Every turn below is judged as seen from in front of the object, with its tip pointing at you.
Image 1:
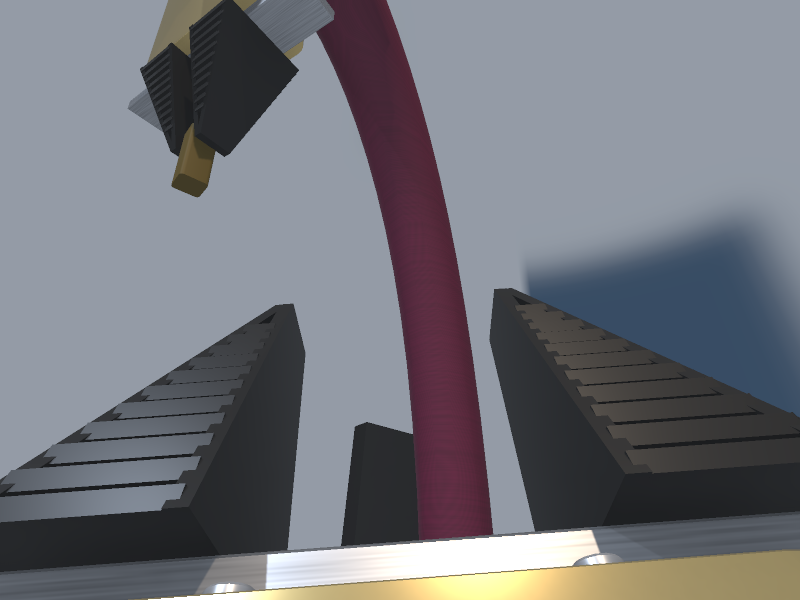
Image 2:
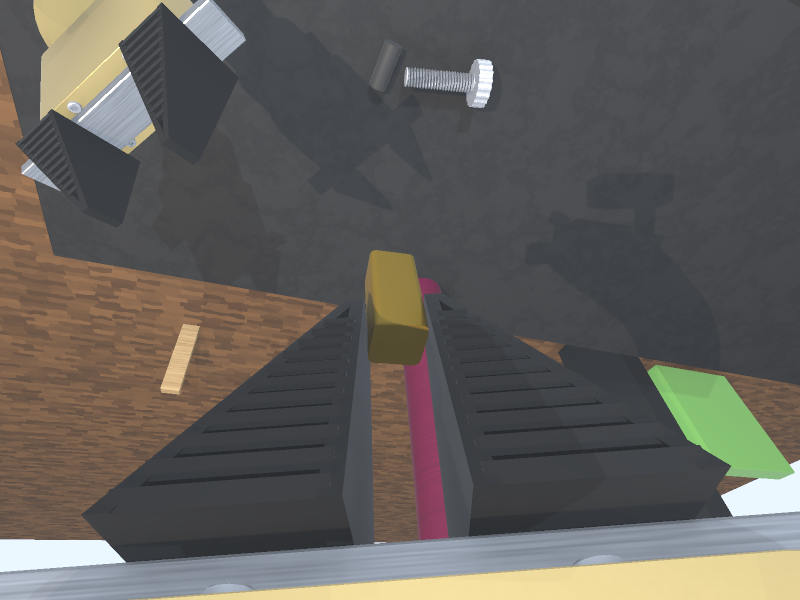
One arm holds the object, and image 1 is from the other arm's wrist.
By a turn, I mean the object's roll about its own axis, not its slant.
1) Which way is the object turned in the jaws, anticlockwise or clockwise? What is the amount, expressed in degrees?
Anticlockwise, 14 degrees

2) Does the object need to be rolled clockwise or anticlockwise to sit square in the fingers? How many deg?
Clockwise, 14 degrees
